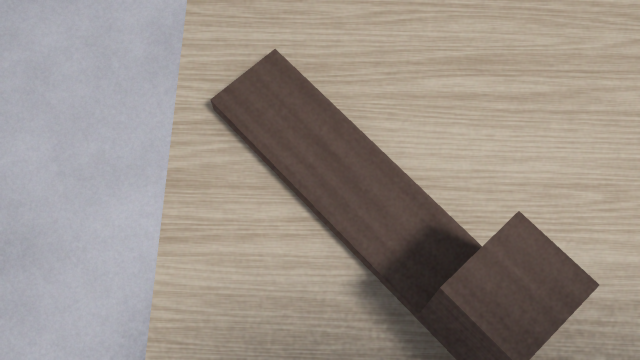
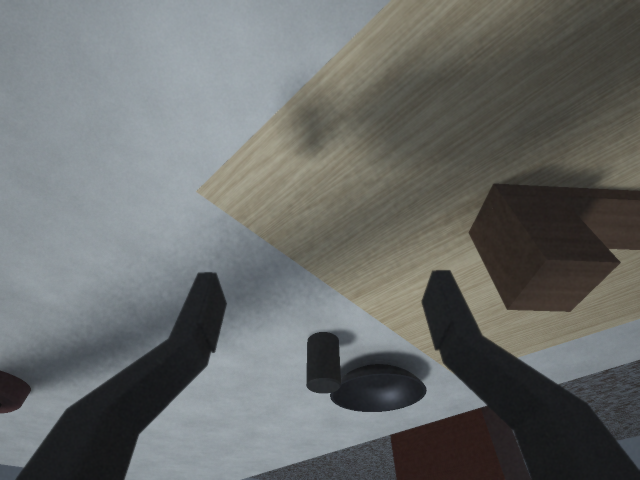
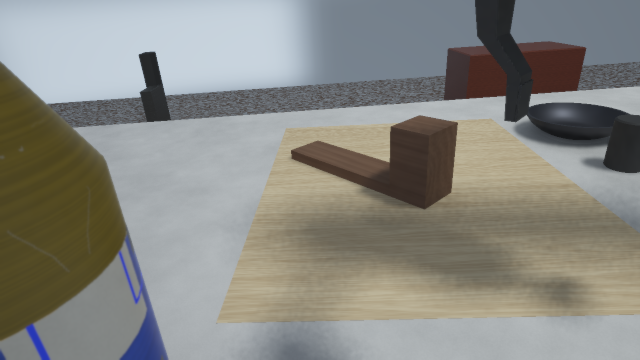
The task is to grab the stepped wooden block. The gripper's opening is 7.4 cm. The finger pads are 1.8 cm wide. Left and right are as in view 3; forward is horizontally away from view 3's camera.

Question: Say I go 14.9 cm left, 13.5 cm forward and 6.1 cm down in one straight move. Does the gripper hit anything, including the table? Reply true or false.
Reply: false
